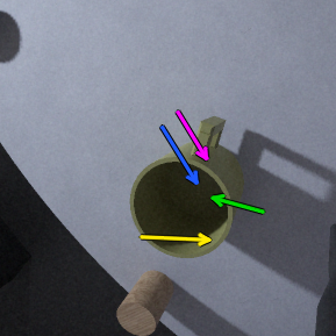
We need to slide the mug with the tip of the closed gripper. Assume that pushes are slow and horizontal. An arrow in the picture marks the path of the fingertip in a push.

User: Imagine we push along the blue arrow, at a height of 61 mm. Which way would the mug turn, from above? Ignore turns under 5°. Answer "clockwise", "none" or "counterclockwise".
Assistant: clockwise

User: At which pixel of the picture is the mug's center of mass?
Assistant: (196, 185)

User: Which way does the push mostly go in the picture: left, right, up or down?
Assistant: down
